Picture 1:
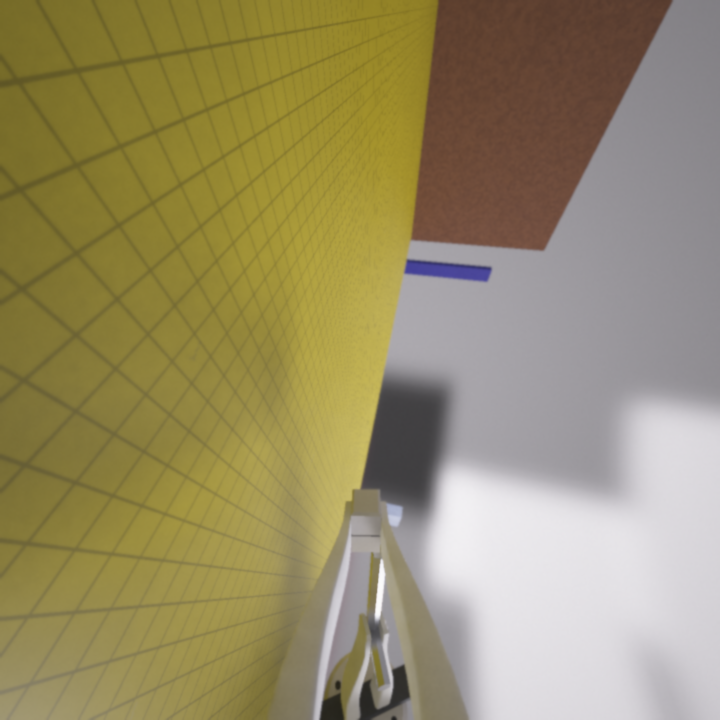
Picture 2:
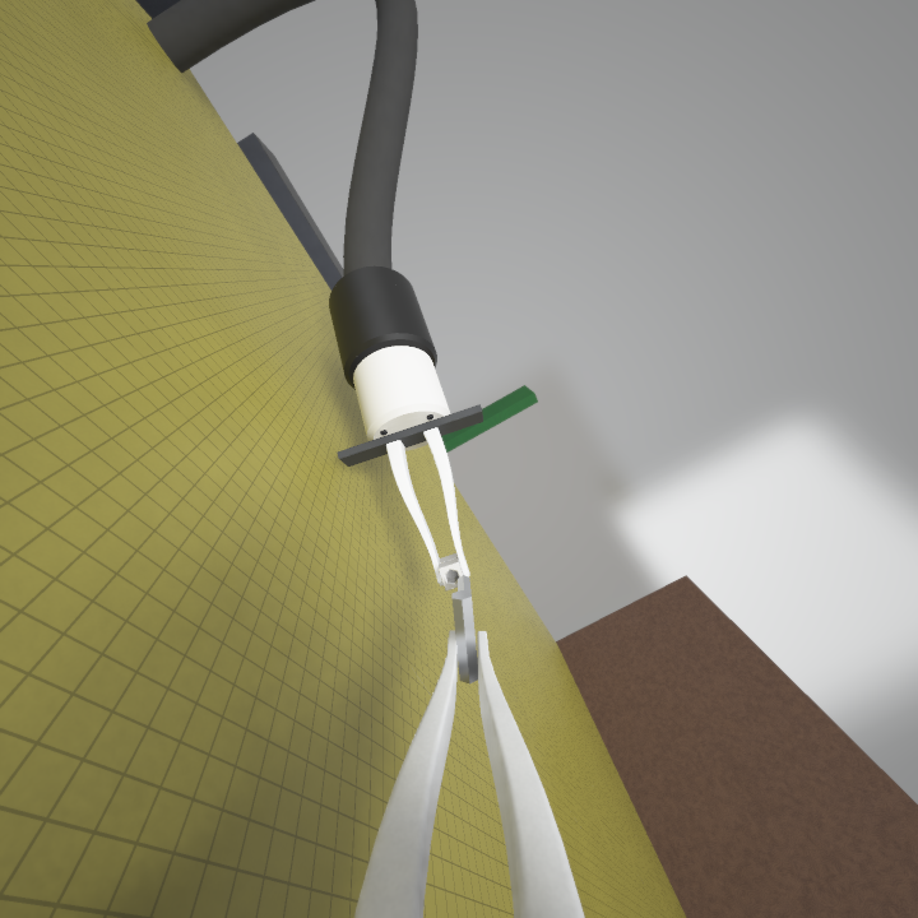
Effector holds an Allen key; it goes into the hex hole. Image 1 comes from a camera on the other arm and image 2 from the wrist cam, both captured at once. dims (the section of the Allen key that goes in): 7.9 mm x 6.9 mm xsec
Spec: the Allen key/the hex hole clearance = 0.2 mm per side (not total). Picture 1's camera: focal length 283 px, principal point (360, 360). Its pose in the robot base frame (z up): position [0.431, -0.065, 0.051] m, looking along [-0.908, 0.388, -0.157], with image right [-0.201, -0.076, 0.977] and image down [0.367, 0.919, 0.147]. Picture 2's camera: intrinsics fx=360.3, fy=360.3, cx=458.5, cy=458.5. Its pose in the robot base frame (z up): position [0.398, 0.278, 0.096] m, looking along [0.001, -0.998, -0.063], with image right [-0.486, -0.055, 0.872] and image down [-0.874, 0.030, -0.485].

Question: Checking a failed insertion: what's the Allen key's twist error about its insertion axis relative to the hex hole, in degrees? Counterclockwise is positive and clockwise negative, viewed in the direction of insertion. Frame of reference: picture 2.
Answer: -13°
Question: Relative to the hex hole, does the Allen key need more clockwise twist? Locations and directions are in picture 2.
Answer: No.
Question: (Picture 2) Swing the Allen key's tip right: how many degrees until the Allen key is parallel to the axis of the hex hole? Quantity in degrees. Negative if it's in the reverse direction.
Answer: 0
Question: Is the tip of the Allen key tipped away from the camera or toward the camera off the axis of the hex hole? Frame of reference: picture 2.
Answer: Toward
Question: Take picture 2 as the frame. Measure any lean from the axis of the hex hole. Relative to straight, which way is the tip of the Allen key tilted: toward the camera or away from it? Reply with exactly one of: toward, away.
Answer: toward
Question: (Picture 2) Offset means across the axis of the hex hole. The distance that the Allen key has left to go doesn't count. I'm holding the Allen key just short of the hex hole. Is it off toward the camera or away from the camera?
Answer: It's off toward the camera.
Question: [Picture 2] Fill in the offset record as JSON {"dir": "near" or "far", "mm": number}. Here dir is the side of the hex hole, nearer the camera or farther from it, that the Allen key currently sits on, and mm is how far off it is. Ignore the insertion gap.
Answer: {"dir": "near", "mm": 0.8}
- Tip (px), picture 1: (378, 550)
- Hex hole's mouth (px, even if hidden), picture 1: (365, 537)
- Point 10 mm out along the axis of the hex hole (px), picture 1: (365, 551)
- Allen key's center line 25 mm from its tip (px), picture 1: (376, 579)
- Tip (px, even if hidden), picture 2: (463, 581)
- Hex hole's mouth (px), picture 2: (452, 576)
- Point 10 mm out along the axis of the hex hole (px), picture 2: (452, 582)
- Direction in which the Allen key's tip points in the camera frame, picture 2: [-0.01, -0.07, 1.00]
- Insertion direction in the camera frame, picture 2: [-0.01, 0.01, 1.00]
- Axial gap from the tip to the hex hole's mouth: 0.0111 m
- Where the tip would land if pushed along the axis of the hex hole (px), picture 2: (463, 575)
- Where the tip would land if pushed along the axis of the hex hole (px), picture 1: (379, 535)
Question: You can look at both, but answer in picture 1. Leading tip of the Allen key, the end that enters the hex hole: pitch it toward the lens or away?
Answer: Away
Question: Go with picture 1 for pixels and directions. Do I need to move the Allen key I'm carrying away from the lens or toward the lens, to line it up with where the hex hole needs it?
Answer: I need to move it toward the lens.
